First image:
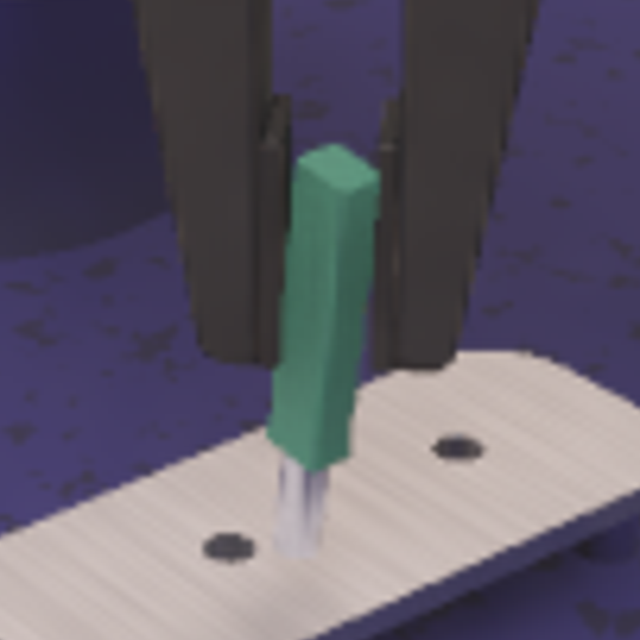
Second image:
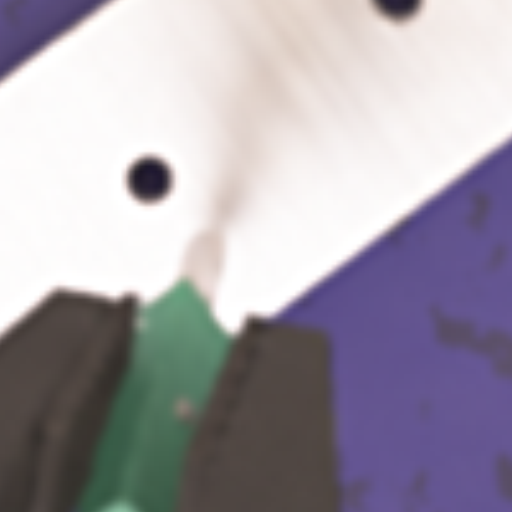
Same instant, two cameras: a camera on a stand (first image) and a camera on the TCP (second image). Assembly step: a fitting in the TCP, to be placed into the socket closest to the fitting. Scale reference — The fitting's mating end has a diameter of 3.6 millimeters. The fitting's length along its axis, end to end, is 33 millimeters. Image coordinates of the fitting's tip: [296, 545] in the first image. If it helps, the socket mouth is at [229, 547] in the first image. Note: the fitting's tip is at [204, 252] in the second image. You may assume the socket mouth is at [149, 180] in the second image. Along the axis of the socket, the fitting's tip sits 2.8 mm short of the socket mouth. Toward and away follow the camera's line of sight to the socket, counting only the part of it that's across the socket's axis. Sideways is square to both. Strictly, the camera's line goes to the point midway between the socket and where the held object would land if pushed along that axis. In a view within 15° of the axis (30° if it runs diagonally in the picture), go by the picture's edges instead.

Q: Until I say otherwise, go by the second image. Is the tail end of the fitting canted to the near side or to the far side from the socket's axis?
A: far side

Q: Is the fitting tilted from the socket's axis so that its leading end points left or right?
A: left

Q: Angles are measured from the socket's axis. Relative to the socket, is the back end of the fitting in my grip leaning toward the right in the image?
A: Yes

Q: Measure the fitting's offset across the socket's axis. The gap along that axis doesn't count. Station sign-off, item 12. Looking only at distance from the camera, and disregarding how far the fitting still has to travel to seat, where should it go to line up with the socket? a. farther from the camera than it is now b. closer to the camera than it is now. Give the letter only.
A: b

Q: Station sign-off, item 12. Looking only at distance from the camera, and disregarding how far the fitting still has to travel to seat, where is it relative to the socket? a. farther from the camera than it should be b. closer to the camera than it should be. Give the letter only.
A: a

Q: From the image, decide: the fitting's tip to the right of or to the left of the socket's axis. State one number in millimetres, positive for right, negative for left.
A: +6.0

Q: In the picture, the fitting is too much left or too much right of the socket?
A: Too much right

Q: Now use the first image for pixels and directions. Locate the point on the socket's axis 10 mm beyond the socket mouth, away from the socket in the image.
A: [230, 434]

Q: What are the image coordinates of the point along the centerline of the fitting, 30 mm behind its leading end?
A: [335, 202]

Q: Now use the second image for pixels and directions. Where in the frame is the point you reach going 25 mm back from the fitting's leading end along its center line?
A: [148, 467]

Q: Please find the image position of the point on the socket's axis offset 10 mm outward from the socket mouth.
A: [115, 232]

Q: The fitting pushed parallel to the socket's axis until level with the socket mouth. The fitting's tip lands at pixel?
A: [212, 237]

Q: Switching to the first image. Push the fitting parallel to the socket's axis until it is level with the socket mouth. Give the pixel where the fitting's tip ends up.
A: [296, 576]

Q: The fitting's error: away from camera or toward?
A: Toward the camera.

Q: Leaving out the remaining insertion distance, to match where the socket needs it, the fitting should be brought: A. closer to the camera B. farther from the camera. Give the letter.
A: B

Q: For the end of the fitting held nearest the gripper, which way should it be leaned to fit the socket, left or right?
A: left

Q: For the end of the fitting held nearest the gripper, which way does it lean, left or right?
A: right
